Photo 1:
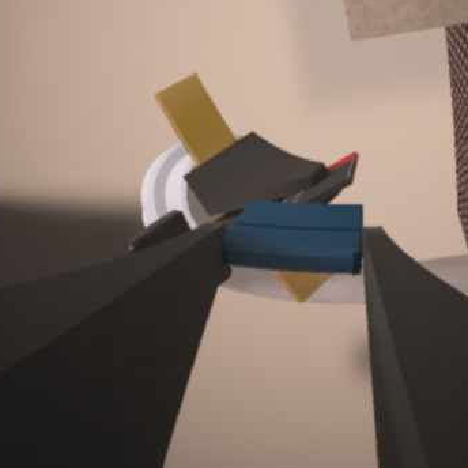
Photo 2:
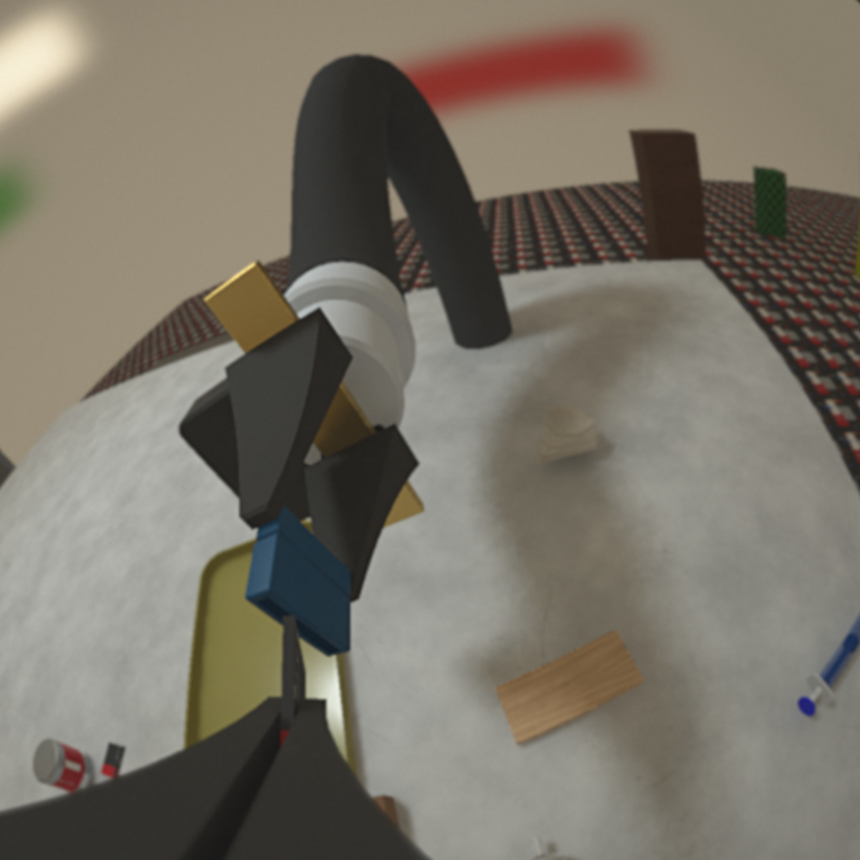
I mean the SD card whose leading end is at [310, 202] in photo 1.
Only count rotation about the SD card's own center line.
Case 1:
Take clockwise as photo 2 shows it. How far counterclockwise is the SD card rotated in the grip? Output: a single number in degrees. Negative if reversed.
0.0
